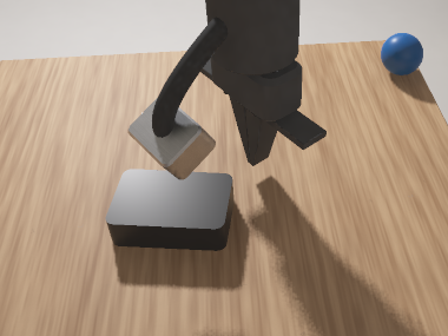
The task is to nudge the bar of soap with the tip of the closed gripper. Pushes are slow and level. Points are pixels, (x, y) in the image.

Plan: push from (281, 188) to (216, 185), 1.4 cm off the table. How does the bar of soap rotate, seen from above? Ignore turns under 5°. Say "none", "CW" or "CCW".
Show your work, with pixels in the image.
In the image, it goes mostly left.
The center of mass is at (173, 208).
The push's line passes above the center of mass.
Pushing left, above the center of mass, turns it counterclockwise.
Answer: CCW
